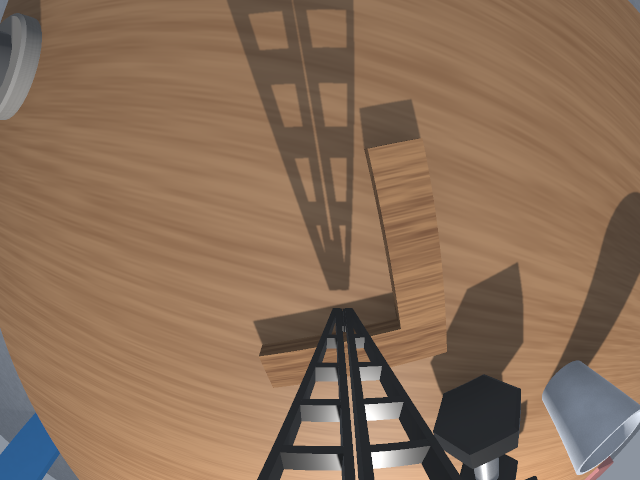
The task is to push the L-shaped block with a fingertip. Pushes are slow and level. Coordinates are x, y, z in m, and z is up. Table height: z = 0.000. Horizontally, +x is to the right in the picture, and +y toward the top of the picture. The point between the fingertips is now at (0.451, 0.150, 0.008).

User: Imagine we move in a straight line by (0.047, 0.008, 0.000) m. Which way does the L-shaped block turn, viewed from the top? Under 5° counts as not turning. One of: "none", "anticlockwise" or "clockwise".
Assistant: none

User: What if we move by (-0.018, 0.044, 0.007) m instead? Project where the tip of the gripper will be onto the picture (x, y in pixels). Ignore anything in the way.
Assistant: (306, 236)
